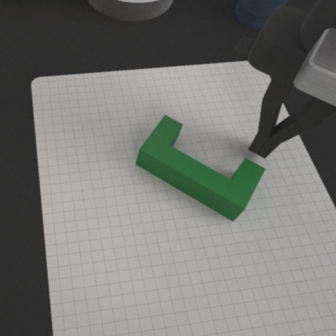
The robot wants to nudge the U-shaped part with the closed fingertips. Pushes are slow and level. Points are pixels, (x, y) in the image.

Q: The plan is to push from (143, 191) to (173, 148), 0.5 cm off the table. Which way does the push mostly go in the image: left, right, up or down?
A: up

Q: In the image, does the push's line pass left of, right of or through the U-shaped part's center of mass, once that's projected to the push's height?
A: Left of it

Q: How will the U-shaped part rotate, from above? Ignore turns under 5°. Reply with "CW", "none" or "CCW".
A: CW
